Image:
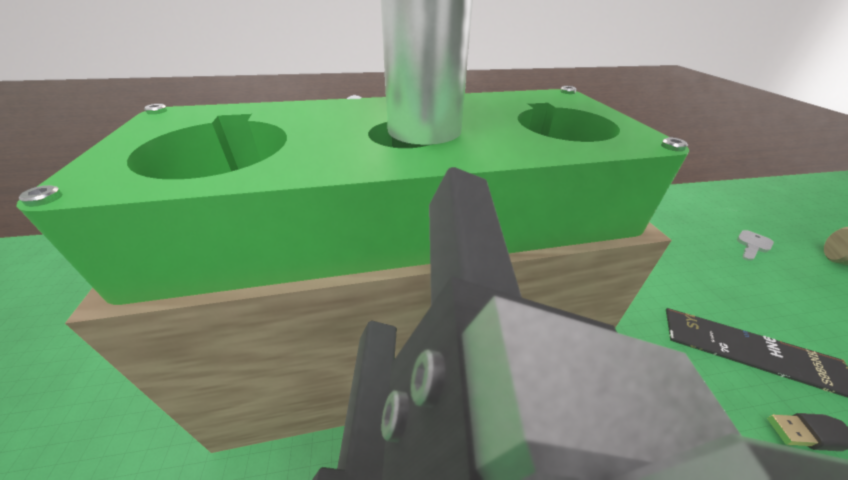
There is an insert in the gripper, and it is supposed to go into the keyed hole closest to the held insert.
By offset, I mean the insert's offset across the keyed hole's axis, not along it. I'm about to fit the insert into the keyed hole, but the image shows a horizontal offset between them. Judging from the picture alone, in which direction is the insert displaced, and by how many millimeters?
Right, 7 mm.
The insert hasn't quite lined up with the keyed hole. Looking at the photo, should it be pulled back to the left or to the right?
It should be pulled back to the left.
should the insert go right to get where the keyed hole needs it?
no
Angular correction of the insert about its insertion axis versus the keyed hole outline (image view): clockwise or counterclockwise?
clockwise
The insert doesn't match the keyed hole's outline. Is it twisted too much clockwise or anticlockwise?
anticlockwise
